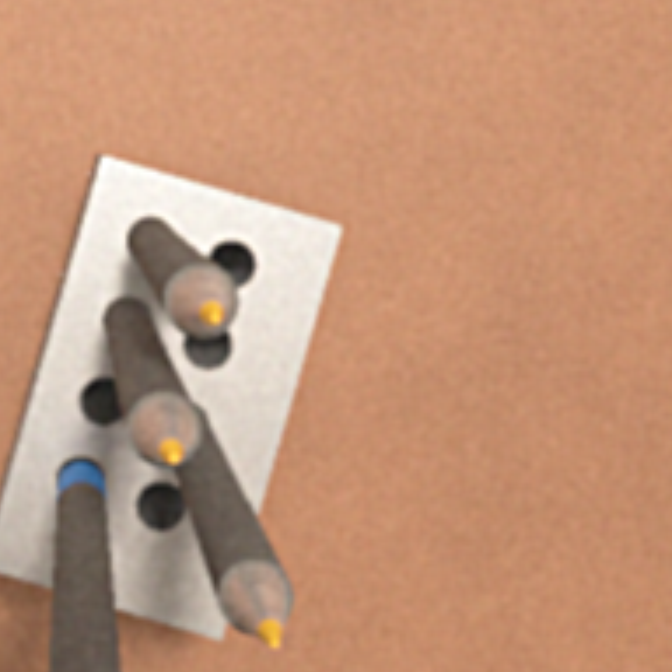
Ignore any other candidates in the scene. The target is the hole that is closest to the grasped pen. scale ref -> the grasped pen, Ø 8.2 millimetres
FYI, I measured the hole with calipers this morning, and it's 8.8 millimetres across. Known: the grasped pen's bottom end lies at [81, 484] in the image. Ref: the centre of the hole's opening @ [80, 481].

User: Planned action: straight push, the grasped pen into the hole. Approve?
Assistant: Yes. It's lined up and straight, so push it straight in.
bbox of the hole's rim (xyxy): [55, 456, 105, 506]
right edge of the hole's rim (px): [105, 481]
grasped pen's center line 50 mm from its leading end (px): [83, 584]
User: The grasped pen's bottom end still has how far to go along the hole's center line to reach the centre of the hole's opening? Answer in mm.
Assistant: Can't tell exactly when looking along the axis: roughly 0 to 9 mm. A side view would help.
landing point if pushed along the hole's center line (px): [81, 481]
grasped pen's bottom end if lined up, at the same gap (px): [80, 485]
